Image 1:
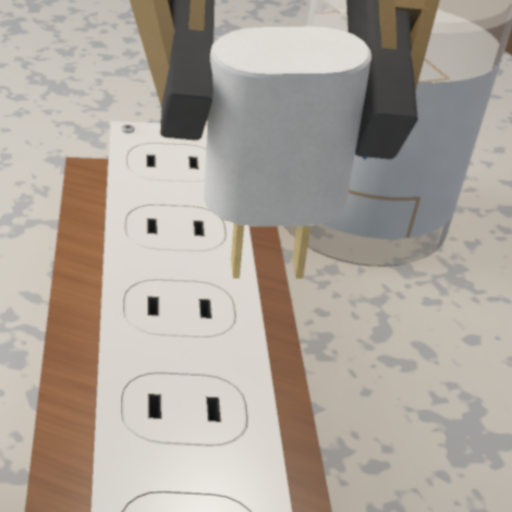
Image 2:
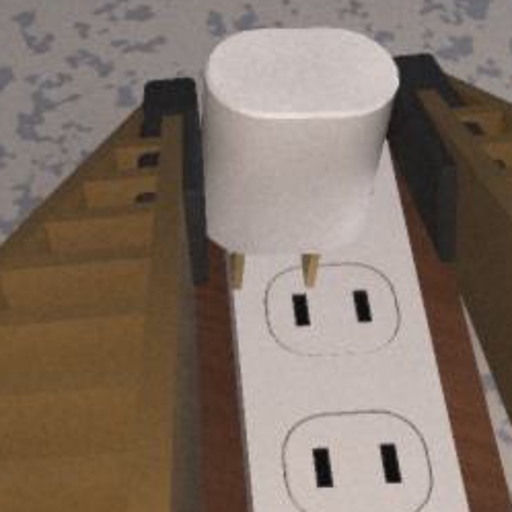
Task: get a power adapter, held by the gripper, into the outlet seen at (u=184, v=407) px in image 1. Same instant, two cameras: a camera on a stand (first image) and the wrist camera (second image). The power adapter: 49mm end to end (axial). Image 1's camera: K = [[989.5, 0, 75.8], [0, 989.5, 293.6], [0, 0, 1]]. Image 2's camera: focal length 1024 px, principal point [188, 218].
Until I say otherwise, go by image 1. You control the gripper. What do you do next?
Tilt the power adapter's top 3 degrees right and 3 degrees away from the camera, pivoting on its bottom. Shift the power adapter 12.6 mm left and 12.8 mm toward the camera. Then guide it straight in.
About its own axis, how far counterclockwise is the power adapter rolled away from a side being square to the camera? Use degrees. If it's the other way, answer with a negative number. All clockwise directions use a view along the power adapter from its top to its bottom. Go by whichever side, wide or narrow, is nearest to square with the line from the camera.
9
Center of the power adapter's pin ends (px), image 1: [266, 270]
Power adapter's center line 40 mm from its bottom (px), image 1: [285, 97]
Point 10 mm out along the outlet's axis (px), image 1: [188, 373]
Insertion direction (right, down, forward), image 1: [-0.02, 0.78, 0.62]
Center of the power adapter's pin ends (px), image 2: [271, 275]
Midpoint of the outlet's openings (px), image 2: [331, 307]
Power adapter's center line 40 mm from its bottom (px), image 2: [294, 116]
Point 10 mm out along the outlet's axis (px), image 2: [335, 281]
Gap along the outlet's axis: 30.2 mm
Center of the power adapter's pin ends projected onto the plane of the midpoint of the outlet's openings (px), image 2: [266, 357]
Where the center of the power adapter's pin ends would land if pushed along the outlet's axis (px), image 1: [247, 377]
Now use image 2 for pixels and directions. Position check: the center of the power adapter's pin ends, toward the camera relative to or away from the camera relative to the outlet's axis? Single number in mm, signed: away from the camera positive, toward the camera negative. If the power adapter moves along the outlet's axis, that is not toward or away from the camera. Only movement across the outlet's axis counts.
-13.3
